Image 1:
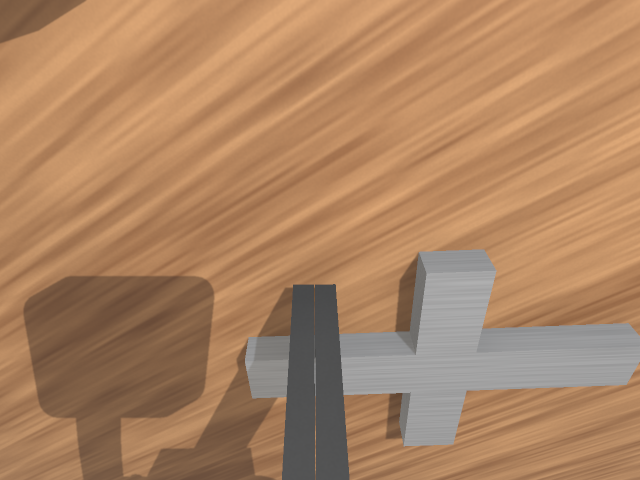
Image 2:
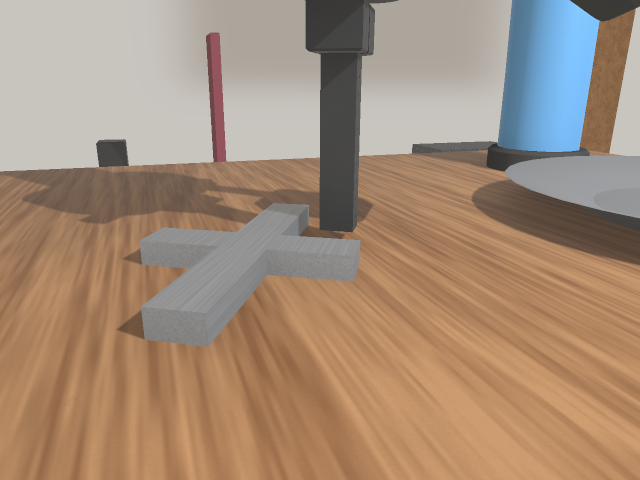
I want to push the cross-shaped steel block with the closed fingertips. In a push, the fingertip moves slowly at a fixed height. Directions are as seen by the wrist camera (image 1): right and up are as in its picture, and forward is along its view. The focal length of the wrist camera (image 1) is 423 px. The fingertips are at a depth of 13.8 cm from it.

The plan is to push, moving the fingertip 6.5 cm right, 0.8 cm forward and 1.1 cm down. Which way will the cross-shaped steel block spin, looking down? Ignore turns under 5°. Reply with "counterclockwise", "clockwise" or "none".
clockwise

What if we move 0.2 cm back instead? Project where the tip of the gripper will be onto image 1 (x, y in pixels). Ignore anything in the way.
(314, 304)
